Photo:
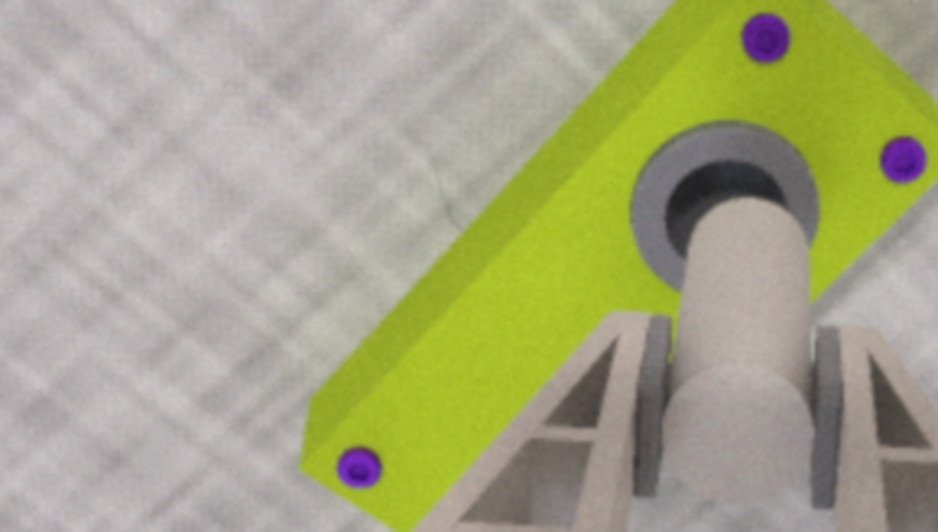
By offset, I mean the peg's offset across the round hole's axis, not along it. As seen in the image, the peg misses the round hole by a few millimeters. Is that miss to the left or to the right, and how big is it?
To the right, 1 mm

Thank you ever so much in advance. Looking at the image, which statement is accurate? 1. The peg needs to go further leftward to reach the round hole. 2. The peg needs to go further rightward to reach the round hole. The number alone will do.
1

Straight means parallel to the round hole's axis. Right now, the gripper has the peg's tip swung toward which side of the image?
Right

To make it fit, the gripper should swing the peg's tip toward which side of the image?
Left

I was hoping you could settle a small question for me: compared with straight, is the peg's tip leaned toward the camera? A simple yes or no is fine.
No

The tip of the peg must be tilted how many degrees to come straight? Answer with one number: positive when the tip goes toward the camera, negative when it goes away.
+9°

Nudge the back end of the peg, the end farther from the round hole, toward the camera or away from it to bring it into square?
Away from it
